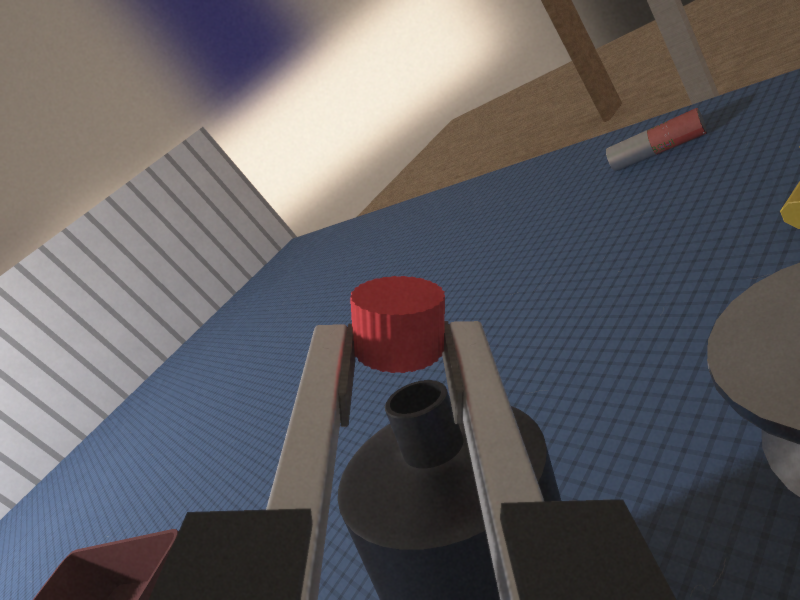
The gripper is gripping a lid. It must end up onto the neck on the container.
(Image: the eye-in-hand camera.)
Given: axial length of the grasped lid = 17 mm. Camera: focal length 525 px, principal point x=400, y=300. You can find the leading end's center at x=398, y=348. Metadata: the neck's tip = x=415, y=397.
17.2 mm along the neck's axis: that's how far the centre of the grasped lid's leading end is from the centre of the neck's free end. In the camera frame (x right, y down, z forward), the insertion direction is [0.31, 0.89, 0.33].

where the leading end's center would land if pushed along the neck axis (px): x=417, y=399
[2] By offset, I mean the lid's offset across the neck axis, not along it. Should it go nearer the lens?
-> No
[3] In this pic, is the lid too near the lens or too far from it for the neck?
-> Too near
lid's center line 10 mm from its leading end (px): x=398, y=316
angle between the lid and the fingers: 90°
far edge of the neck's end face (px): x=410, y=382
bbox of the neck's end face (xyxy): [384, 379, 446, 417]
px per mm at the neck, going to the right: 3.4
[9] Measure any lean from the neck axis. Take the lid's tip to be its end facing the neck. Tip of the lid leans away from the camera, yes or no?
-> Yes
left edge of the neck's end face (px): x=384, y=408
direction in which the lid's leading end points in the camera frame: [0.02, 0.91, 0.42]
